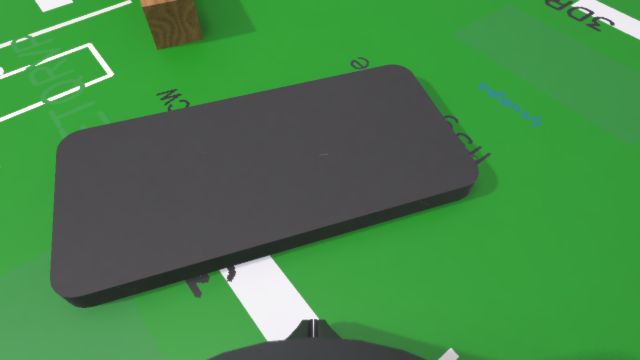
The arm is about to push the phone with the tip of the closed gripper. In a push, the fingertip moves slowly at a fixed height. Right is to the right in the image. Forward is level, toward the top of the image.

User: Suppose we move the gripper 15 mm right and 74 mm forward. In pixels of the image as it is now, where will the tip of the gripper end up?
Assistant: [353, 135]

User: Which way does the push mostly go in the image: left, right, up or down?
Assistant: up

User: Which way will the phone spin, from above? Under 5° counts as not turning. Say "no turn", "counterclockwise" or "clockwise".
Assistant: counterclockwise

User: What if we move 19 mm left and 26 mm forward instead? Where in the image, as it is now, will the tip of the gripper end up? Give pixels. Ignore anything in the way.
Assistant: [253, 246]
